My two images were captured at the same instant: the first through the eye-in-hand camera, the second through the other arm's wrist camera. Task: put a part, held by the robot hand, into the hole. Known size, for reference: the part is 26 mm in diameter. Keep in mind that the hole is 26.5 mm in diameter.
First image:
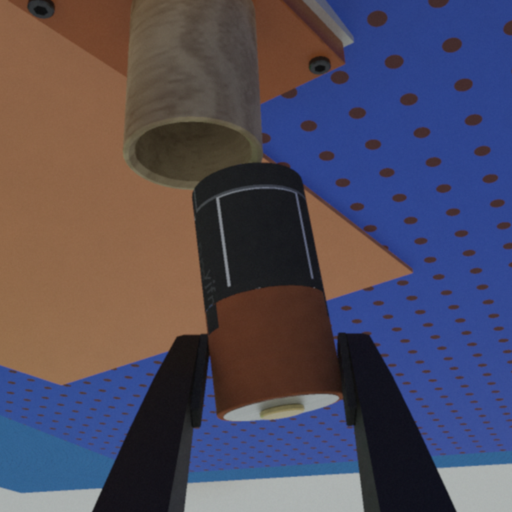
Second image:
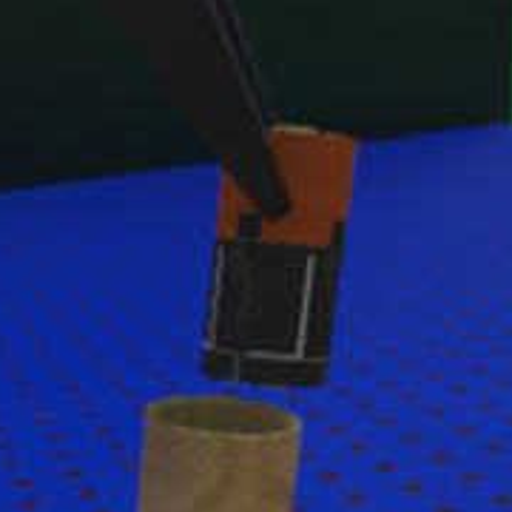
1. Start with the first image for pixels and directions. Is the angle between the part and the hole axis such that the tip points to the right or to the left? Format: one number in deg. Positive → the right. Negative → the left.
-6

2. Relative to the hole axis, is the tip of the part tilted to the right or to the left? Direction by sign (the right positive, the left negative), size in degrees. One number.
-6

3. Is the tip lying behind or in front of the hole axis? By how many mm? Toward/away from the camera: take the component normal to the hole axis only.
Behind, 5.9 mm

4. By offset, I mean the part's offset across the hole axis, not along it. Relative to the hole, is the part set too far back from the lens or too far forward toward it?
Too far back from the lens, 5.9 mm.

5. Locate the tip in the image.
[247, 190]

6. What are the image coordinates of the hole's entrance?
[194, 157]

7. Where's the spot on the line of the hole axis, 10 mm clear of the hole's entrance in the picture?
[194, 196]

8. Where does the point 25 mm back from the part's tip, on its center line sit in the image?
[263, 290]

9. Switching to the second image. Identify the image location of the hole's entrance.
[223, 414]

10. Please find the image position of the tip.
[262, 379]

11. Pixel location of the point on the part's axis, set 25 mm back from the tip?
[276, 259]

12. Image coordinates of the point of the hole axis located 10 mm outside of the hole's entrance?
[227, 366]

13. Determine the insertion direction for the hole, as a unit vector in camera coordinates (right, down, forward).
[-0.04, 0.96, 0.28]

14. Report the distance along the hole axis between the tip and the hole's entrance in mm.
5.4 mm

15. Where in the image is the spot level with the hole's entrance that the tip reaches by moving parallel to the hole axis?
[259, 403]

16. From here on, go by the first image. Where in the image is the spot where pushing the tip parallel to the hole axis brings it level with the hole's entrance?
[246, 170]
